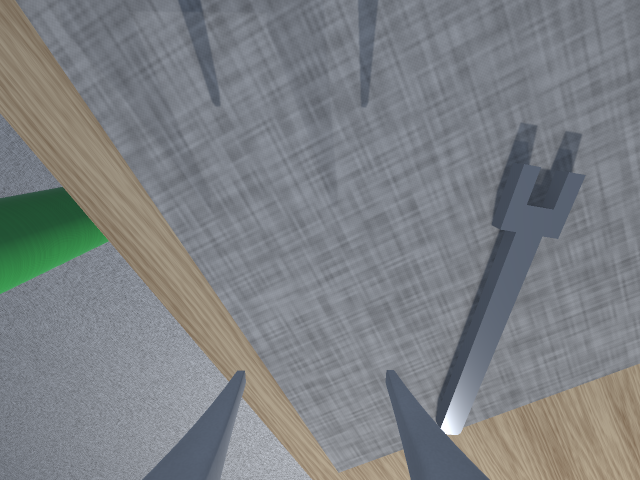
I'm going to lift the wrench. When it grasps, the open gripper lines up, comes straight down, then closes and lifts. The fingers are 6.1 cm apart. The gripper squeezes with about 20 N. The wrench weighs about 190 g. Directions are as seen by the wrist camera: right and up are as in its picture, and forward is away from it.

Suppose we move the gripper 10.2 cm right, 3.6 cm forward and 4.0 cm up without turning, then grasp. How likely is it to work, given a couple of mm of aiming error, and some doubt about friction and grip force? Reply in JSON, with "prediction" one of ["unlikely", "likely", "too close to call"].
{"prediction": "likely"}

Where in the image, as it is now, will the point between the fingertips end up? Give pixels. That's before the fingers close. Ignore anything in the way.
(501, 274)

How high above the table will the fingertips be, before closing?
0.6 cm

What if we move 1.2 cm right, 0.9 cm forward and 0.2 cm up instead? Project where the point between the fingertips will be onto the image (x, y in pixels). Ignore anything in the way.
(341, 363)

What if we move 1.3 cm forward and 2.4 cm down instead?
(316, 414)

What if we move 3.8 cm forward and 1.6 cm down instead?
(316, 375)

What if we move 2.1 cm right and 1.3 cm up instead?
(364, 347)

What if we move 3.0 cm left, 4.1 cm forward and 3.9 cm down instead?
(264, 412)

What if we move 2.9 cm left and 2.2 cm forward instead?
(259, 356)
